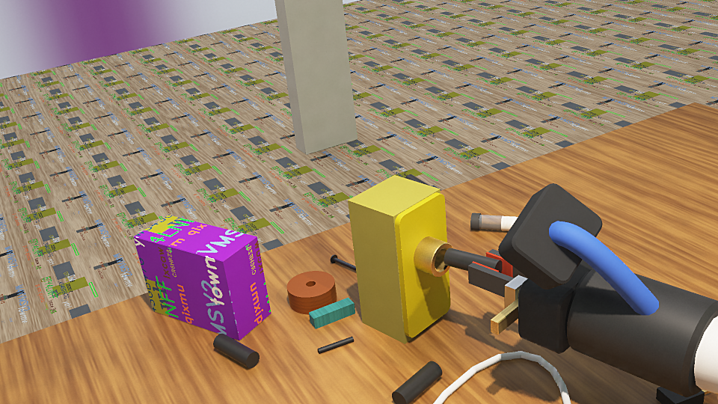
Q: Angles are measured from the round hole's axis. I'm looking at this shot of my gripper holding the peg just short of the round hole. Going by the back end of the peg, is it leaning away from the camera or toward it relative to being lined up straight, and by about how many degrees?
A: Away from the camera, 7°

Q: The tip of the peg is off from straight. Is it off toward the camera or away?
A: toward

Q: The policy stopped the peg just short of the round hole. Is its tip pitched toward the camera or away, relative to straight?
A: Its tip is pitched toward the camera.

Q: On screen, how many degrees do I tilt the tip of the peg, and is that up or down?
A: 6°, up

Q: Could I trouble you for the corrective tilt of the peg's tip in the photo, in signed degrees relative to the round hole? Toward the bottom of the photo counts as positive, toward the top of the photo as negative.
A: -6°

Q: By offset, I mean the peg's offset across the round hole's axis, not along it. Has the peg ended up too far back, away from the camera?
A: Yes

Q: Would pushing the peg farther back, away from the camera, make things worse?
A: Yes

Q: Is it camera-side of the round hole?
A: No.

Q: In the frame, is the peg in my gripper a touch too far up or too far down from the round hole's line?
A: up

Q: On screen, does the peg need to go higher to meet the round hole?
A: No
